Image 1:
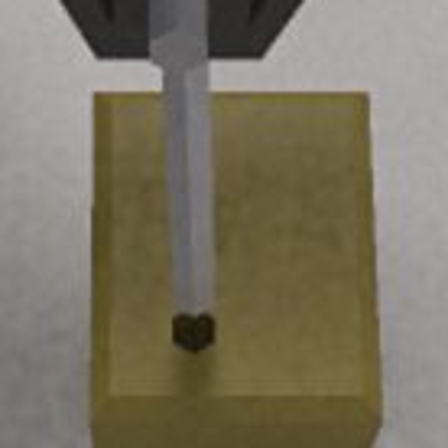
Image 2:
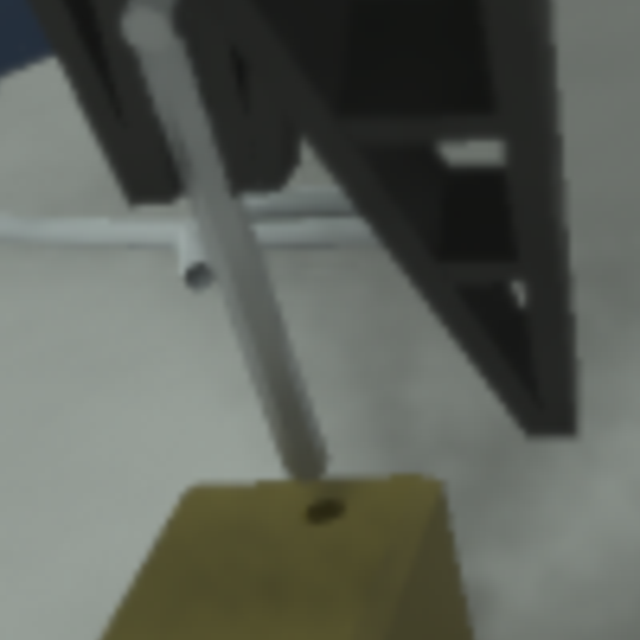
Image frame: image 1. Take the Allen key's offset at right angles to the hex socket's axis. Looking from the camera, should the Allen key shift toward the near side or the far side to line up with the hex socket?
Near side
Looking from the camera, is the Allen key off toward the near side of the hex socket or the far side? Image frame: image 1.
Far side
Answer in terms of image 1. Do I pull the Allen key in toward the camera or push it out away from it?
Pull it in toward the camera, 1 mm.
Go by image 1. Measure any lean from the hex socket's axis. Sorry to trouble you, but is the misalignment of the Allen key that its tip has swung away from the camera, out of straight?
No
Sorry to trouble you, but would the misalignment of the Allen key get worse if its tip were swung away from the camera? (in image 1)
No
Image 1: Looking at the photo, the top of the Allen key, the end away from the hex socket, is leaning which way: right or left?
left
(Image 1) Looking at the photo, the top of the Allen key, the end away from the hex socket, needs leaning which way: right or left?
right
